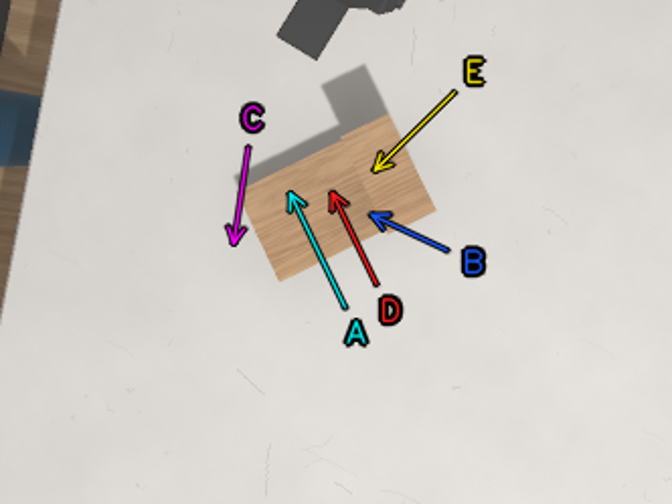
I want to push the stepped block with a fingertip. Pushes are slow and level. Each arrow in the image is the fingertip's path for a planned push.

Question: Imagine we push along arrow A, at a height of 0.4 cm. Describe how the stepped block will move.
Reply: It slides, and turns clockwise by about 50° (seen from above).
